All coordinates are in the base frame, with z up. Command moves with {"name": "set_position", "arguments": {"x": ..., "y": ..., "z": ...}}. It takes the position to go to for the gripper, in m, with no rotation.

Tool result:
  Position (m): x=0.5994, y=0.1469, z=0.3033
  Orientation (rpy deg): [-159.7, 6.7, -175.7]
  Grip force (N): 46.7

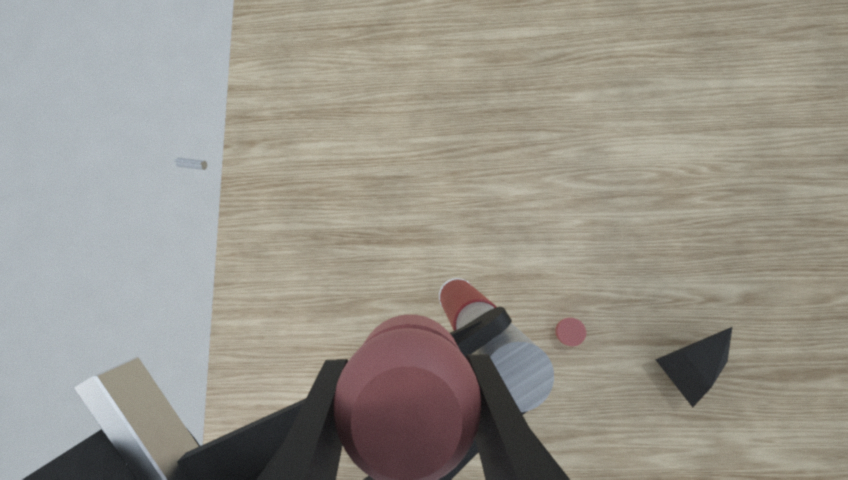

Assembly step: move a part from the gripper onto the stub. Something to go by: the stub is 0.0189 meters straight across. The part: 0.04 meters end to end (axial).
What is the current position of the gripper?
x=0.5994, y=0.1469, z=0.3033
